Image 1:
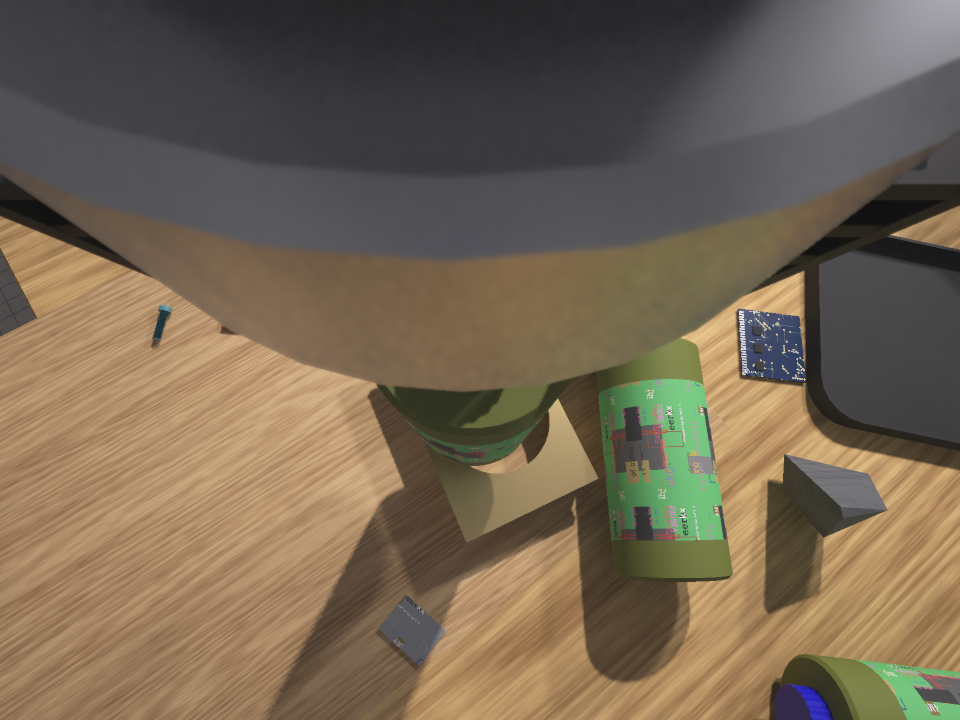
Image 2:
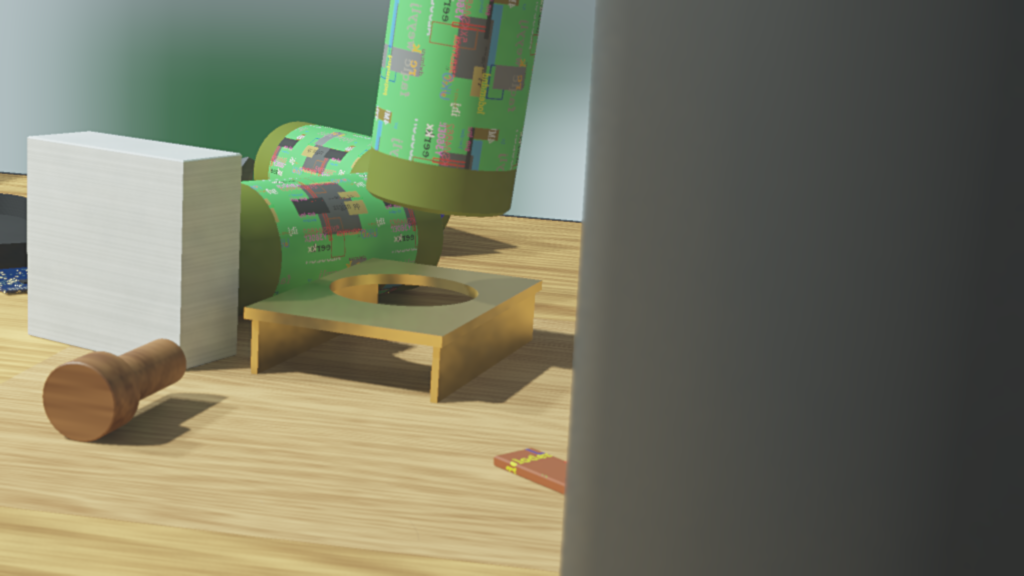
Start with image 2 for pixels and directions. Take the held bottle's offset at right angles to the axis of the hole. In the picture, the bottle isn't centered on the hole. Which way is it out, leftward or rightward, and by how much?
Rightward, 13.1 mm
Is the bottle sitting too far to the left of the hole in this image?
No
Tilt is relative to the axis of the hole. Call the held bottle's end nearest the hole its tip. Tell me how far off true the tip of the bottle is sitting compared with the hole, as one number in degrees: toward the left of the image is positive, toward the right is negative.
5°
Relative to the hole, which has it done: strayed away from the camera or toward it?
toward
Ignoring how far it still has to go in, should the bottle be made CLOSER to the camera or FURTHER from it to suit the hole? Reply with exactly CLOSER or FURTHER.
FURTHER
